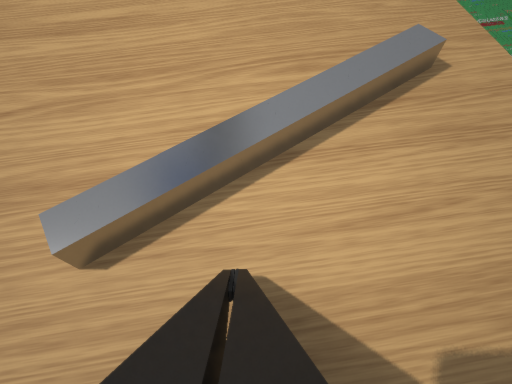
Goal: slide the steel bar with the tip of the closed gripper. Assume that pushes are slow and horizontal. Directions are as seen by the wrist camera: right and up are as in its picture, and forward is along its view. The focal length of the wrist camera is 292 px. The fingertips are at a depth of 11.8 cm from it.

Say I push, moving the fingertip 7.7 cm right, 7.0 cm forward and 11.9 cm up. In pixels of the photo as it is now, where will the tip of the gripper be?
(363, 58)

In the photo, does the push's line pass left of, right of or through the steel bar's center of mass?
Right of it

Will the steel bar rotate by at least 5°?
Yes

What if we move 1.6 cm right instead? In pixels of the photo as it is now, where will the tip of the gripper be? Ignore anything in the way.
(273, 273)

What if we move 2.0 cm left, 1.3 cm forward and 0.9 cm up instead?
(192, 246)

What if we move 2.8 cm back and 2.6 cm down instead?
(229, 383)
